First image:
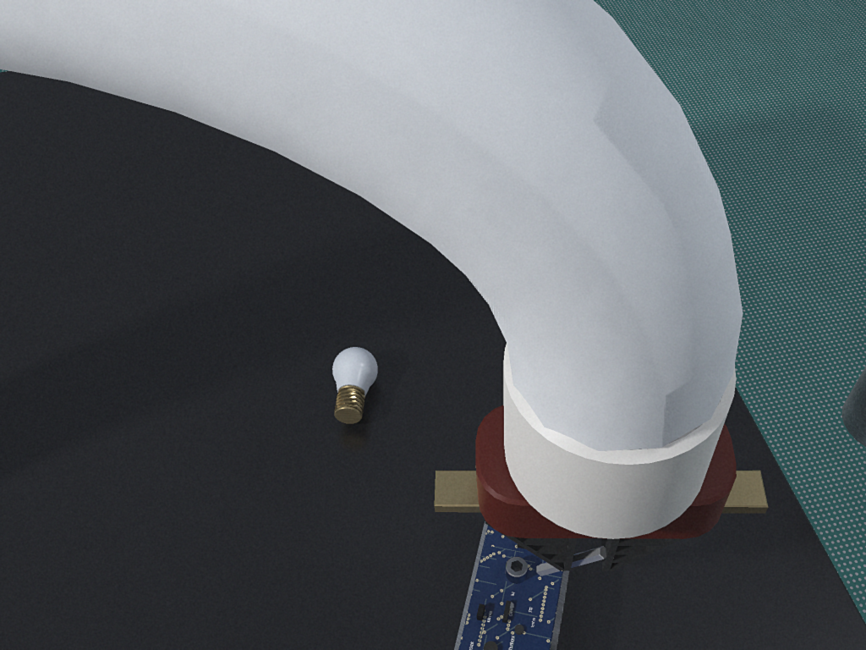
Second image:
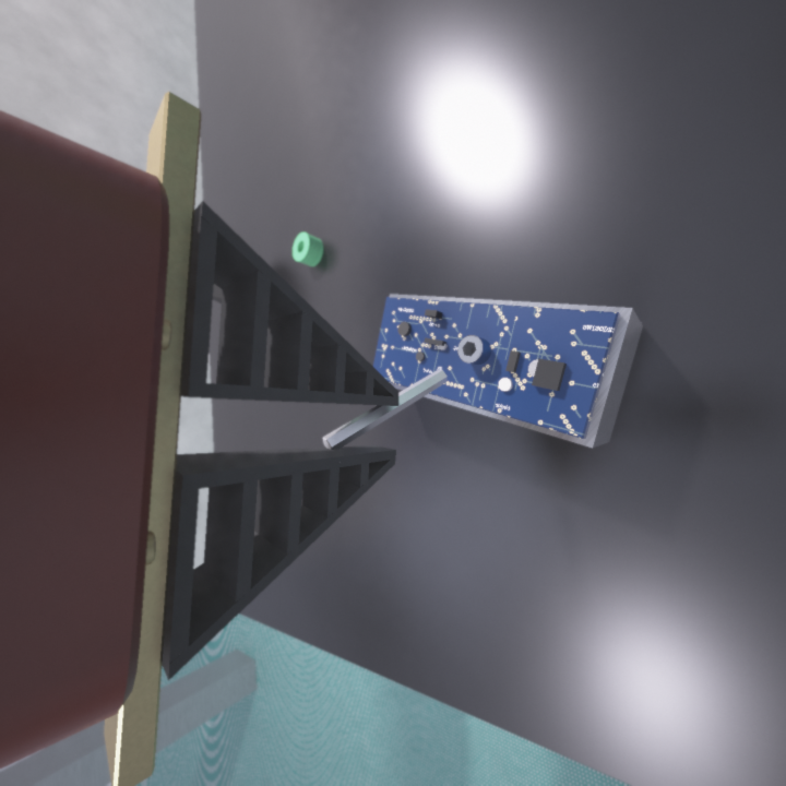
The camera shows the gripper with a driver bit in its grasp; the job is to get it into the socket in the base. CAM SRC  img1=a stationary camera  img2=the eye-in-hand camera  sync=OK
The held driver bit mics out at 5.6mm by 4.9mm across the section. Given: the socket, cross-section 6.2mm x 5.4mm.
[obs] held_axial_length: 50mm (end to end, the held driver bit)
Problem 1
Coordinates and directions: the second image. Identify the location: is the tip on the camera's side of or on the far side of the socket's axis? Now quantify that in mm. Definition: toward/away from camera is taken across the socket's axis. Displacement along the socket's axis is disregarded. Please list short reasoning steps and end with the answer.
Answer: The second image: tip at [442, 375], socket at [469, 348]
The first image: tip at [540, 570], socket at [516, 566]
Let g be the gap along the axis, d the offset away from the second image's camera, and s the offset downward in the second image
s ≈ 11.9 mm
In the second image it looks 6.3 mm out along the axis: 0.5 g + 0.86 d - 0.08 s = 6.3
In the first image it looks -1.1 mm out along the axis: 0.44 g - 0.88 d - 0.14 s = -1.1
Solving: g = 8.4 mm, d = 3.6 mm
=> far side, 3.6 mm
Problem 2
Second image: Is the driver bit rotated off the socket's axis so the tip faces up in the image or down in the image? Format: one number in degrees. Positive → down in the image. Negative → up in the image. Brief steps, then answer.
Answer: Tip at [442, 375]
50 mm back along its center line: [327, 445]
If it were straight, that would be at [336, 360]
The difference has a component of 91.8 px down in the image
At about 3.5 px/mm, that's 91.8 / 3.5 = 26.2 mm
Its back end leans asin(26.2 / 50) = 32° that way, so its tip points up in the image
=> -32
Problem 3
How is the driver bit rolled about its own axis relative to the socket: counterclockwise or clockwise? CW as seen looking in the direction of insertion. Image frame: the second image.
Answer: counterclockwise
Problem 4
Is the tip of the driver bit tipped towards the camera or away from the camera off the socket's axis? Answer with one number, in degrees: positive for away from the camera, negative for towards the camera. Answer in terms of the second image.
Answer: -9
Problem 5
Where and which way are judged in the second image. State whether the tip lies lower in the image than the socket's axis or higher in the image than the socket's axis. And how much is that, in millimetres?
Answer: lower, 11.9 mm
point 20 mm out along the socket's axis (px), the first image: [517, 546]
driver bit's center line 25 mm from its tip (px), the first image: [570, 561]
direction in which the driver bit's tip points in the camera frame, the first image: [-0.43, 0.37, 0.82]
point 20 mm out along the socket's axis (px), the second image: [439, 340]
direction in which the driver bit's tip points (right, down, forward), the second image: [0.76, -0.44, 0.48]
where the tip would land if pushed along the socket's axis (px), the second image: [454, 377]
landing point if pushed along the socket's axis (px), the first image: [540, 578]
